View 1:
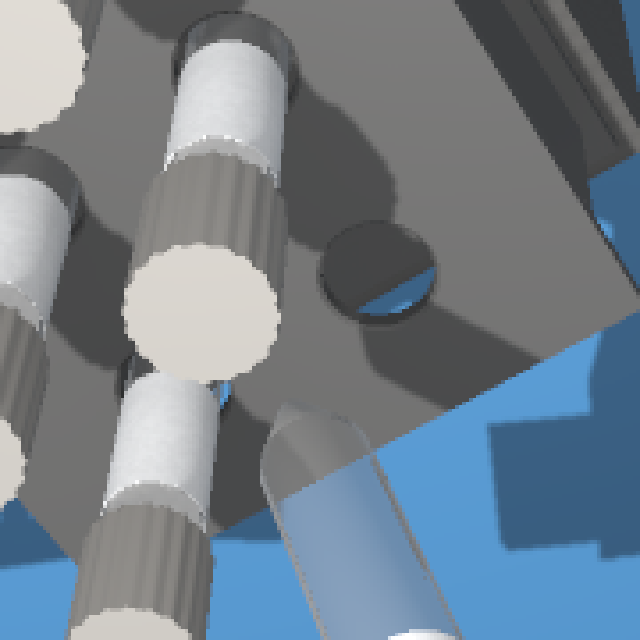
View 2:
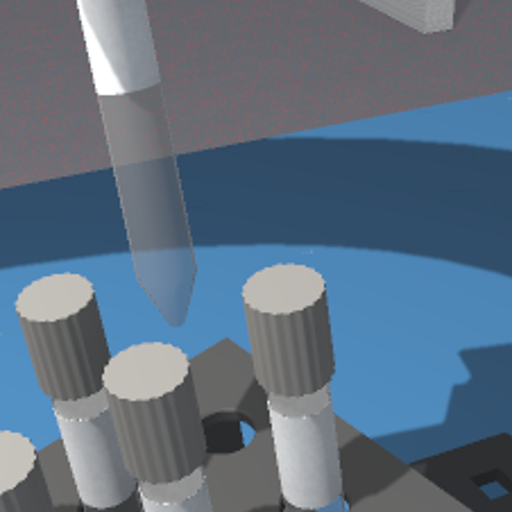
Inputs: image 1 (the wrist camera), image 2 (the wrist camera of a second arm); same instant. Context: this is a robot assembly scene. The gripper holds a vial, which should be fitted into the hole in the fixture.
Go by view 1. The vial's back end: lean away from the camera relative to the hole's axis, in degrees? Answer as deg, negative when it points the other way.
-1
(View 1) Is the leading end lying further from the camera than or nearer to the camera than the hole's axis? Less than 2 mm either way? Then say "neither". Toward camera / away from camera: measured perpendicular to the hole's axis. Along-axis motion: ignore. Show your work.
View 1: leading end at (292, 411), hole at (378, 277)
View 2: leading end at (177, 323), hole at (223, 430)
Let g be the gap along the axis, d the offset away from view 1's camera, and s the offset to the right in view 1
s ≈ -6.1 mm
In view 1 it looks 9.6 mm out along the axis: 0.47 g + 0.88 d + 0.03 s = 9.6
In view 2 it looks 15.1 mm out along the axis: 0.73 g - 0.06 d + 0.68 s = 15.1
Solving: g = 26.1 mm, d = -2.8 mm
Answer: nearer
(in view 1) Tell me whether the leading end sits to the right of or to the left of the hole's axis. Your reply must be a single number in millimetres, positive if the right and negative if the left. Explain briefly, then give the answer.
Leading end at (292, 411), hole at (378, 277)
Gap along the axis ≈ 26.0 mm
Pushed straight in, it lands at (304, 241)
Its miss has a component of 74.8 px to the left
Scale that way ≈ 12.25 px/mm
Offset = 74.8 / 12.25 = 6.1 mm
Answer: -6.1
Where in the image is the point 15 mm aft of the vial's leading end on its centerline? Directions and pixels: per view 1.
(341, 524)
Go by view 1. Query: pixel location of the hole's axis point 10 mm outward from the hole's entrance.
(377, 338)
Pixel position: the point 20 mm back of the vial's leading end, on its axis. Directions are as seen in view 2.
(148, 184)
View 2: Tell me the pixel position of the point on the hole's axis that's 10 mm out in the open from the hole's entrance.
(214, 380)
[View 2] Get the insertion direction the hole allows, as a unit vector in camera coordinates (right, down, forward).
[0.17, 0.82, 0.55]
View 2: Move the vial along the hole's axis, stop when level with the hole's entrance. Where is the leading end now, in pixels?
(206, 461)
